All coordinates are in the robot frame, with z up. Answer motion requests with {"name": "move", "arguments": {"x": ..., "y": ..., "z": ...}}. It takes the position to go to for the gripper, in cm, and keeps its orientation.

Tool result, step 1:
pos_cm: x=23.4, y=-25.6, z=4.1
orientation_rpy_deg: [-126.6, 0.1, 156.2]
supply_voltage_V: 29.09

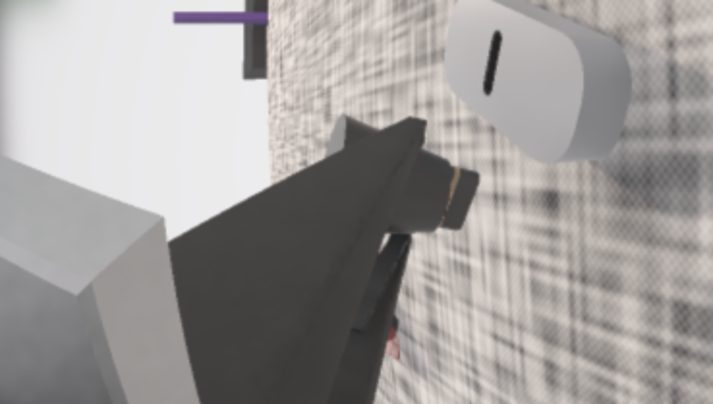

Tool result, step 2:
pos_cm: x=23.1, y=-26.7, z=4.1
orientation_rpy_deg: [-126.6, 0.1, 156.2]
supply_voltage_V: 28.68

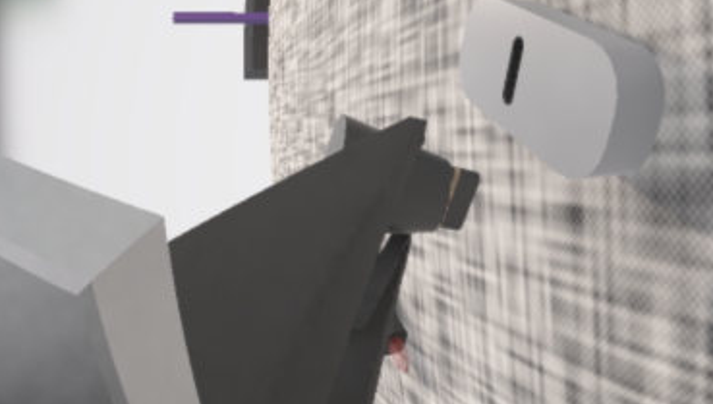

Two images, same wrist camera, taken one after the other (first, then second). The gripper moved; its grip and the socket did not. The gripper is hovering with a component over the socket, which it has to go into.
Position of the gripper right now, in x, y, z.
x=23.1, y=-26.7, z=4.1
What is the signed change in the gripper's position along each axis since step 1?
x=-0.3, y=-1.1, z=0.0
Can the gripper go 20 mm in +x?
{"name": "move", "arguments": {"x": 25.1, "y": -26.7, "z": 4.1}}
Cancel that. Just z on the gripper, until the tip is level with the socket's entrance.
{"name": "move", "arguments": {"x": 23.1, "y": -26.7, "z": 2.9}}
